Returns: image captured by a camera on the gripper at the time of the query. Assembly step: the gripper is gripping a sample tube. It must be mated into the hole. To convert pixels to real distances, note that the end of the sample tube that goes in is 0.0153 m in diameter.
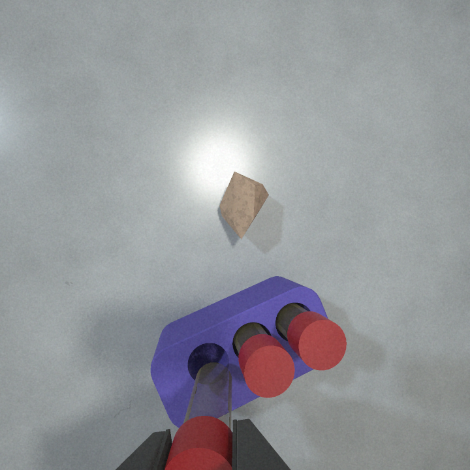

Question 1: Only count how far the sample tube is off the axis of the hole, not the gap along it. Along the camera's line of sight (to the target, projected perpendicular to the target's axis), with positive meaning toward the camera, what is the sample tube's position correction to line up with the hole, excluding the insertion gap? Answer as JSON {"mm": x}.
{"mm": 4}
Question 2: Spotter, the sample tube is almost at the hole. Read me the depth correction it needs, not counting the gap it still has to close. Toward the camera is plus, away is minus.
+4 mm
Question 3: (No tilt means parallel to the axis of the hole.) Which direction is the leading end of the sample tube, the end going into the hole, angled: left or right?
right
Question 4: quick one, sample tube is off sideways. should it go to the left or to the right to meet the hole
to the left
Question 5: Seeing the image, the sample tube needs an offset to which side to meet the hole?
The left
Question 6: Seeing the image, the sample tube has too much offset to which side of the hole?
The right
